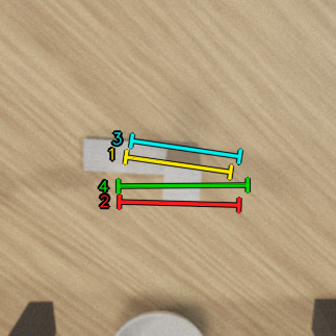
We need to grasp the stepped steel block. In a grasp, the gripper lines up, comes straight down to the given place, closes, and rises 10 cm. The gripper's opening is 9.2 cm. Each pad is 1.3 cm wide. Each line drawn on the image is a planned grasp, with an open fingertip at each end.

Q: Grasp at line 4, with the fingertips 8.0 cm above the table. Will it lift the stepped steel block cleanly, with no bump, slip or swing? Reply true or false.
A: false
